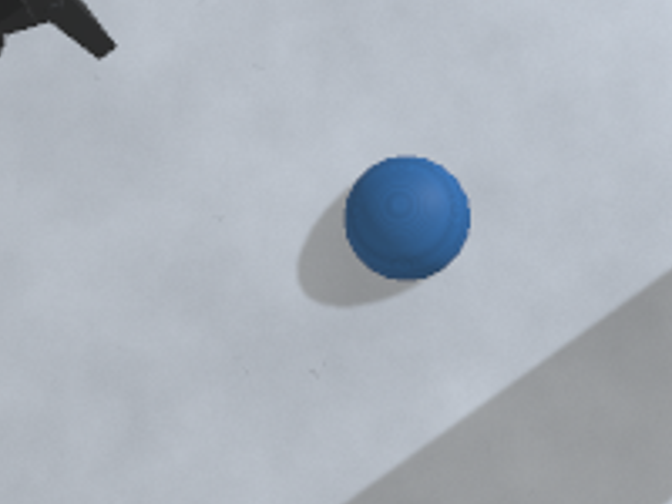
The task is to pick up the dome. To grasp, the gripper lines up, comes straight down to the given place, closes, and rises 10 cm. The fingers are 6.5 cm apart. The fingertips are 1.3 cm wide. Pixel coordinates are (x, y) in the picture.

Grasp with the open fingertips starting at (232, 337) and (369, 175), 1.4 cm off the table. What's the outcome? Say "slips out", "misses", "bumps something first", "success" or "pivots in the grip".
bumps something first
